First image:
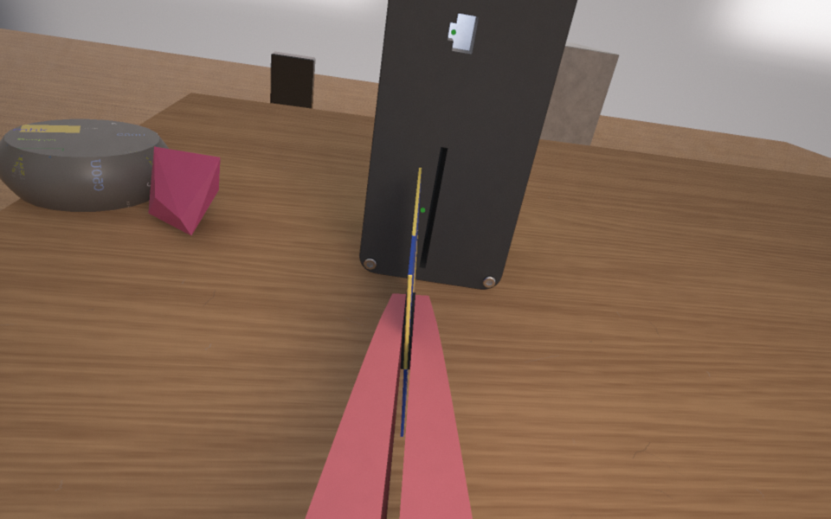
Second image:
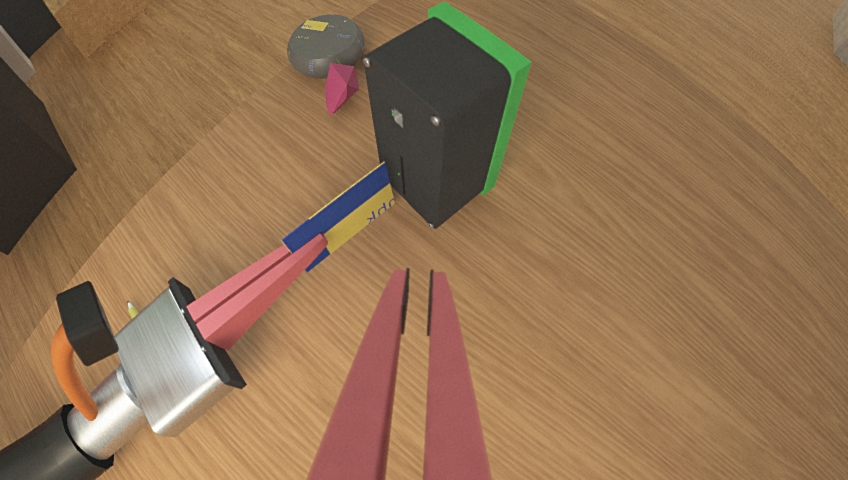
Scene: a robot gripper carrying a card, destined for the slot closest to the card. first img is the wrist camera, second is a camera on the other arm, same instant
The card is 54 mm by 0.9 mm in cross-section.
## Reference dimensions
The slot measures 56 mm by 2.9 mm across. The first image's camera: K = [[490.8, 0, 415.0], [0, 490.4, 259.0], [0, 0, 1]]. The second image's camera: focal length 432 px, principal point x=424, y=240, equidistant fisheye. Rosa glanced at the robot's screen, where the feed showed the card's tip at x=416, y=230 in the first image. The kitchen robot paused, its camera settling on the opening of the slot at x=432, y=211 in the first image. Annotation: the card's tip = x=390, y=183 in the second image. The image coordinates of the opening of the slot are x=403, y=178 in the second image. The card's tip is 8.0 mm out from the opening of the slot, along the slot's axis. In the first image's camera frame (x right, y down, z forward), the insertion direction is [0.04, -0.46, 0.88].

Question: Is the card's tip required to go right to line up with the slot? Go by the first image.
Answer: Yes

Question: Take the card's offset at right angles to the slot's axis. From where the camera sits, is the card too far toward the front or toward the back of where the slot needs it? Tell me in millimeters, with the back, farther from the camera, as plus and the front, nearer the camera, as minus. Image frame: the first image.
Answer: +5.5 mm

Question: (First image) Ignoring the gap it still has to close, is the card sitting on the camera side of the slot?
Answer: No

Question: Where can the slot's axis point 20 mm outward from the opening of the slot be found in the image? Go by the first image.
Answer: x=432, y=230

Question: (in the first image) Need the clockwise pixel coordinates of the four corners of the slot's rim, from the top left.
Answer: x=440, y=146, x=448, y=147, x=425, y=268, x=419, y=267

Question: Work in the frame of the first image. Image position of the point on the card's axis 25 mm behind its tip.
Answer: x=414, y=257

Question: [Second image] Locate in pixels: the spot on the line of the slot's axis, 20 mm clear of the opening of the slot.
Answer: x=381, y=194

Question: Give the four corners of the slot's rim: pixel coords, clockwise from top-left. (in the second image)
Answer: x=399, y=155, x=402, y=158, x=405, y=197, x=403, y=194

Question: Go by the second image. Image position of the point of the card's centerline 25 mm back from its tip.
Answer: x=363, y=204

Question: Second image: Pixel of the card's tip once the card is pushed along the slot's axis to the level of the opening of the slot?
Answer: x=398, y=177

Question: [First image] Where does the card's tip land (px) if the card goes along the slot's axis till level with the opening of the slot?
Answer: x=417, y=222

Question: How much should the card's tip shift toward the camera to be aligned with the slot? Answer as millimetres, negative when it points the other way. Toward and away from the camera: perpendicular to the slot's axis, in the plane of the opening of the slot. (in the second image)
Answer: +8.0

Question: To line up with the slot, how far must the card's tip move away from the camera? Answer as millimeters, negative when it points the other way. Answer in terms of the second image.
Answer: -8.0
